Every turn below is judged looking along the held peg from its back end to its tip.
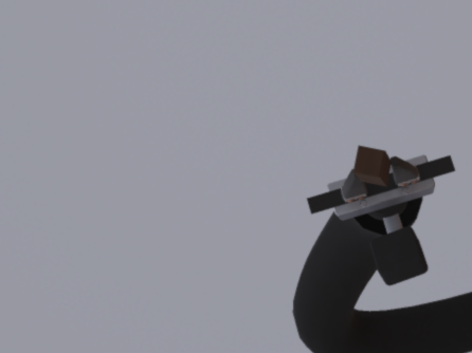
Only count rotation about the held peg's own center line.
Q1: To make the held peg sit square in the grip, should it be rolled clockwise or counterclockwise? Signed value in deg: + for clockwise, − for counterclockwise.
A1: 28
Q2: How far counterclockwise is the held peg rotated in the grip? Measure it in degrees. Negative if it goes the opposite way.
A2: 28
